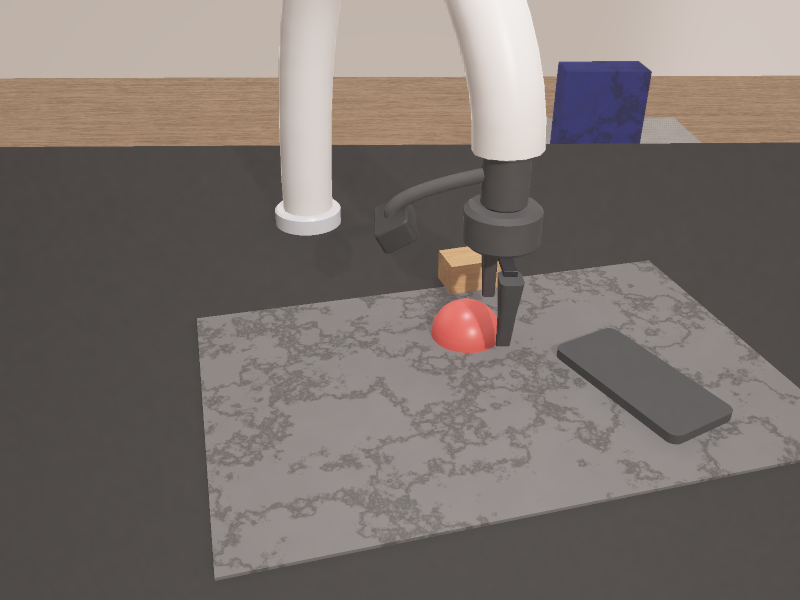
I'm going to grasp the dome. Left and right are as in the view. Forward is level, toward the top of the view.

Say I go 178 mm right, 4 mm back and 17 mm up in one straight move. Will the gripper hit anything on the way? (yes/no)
no
